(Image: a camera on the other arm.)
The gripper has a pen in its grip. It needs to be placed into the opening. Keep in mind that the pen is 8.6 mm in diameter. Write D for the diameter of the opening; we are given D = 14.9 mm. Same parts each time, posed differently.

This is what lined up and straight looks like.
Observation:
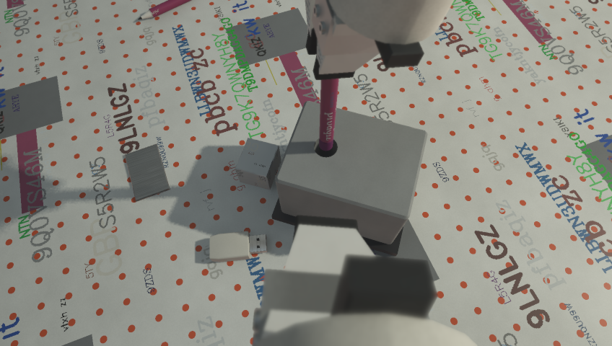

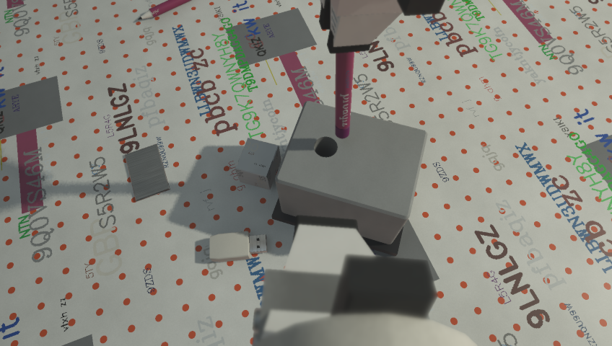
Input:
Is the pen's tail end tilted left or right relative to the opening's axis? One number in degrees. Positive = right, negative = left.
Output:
-2.9
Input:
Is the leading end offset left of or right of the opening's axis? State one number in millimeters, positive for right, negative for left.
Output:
9.3
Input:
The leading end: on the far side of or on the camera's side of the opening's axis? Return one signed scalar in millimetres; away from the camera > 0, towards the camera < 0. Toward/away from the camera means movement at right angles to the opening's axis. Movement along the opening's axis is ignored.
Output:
3.5
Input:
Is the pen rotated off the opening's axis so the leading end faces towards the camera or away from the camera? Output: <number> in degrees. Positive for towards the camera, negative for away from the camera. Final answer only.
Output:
1.8
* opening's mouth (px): [325, 146]

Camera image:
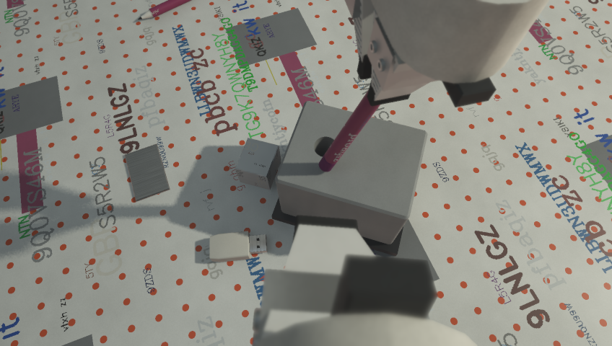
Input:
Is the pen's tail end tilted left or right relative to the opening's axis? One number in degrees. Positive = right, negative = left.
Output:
18.1
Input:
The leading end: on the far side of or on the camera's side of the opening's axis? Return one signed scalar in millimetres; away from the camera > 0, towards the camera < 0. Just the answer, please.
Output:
-15.3
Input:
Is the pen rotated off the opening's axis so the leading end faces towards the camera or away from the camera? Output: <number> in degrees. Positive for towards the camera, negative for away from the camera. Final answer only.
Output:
4.8
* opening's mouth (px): [325, 146]

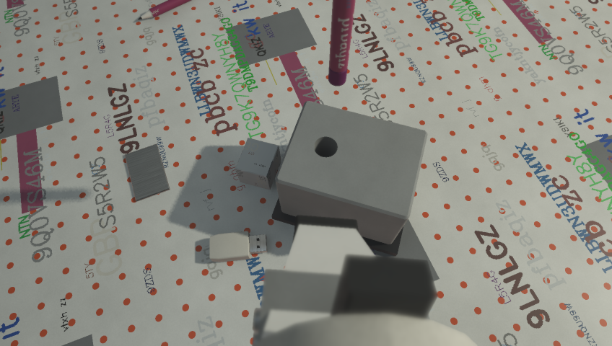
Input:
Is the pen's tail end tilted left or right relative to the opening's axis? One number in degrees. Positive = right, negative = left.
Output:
0.0
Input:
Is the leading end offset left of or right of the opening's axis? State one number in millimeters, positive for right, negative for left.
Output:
3.5
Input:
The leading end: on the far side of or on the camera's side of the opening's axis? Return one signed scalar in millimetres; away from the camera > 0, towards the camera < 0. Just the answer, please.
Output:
1.0
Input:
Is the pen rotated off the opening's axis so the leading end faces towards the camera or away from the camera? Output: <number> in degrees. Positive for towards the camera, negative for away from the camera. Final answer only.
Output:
0.0
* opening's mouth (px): [325, 146]

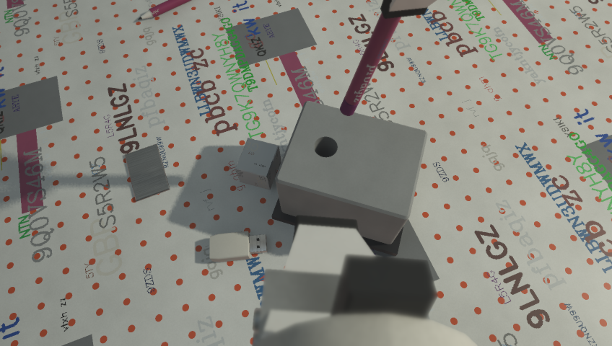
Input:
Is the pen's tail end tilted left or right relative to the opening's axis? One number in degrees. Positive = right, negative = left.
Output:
11.5
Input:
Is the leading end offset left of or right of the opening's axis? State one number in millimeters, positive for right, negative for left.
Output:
10.3
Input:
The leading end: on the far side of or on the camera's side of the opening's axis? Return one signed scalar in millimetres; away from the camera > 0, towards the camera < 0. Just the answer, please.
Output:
9.8
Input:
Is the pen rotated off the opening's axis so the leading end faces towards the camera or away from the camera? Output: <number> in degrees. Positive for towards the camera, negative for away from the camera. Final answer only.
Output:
4.0
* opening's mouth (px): [325, 146]

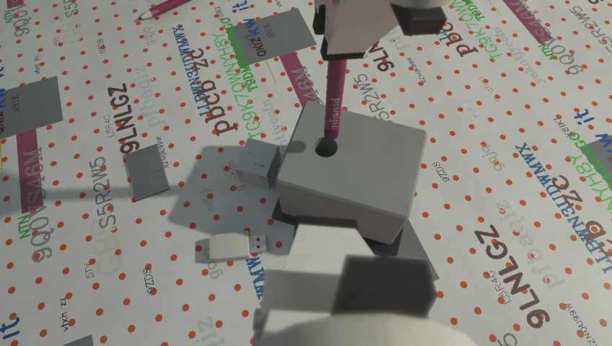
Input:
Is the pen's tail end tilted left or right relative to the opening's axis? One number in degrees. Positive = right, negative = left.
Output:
0.2
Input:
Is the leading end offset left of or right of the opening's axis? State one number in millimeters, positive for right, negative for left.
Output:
2.7
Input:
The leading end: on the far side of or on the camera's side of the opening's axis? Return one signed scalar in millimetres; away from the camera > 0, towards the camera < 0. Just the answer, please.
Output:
1.2
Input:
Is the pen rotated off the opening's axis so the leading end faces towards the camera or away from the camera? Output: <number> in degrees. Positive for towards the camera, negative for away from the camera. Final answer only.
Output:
-0.4
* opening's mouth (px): [325, 146]

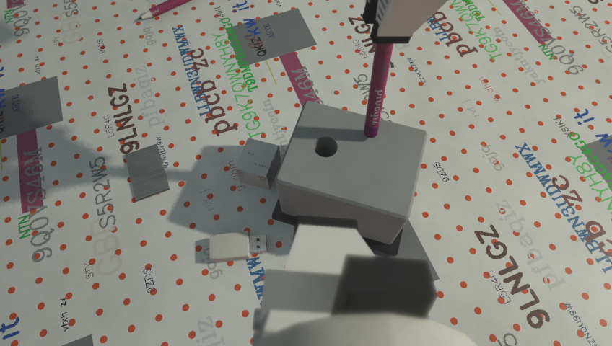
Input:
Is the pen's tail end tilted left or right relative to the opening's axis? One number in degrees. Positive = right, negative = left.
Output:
-2.7
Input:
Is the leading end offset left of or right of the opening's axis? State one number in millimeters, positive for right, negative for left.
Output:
26.3
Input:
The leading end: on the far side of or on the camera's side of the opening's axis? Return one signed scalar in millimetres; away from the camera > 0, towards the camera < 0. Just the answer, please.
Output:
12.8
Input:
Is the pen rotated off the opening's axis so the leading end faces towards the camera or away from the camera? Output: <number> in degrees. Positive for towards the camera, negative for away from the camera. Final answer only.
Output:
7.6
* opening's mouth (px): [325, 146]

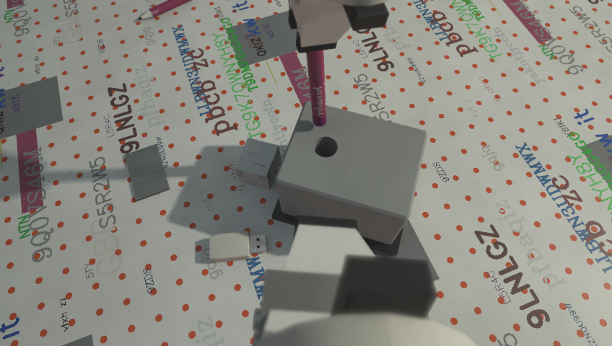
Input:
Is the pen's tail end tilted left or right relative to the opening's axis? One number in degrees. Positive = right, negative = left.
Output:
-3.0
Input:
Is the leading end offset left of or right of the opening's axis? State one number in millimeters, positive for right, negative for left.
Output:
-4.5
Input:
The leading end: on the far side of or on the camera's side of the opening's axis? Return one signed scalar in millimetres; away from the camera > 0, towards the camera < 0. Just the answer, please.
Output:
15.5
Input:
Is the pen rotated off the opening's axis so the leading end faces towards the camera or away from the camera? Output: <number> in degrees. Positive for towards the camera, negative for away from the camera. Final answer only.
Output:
-2.0
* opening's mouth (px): [325, 146]
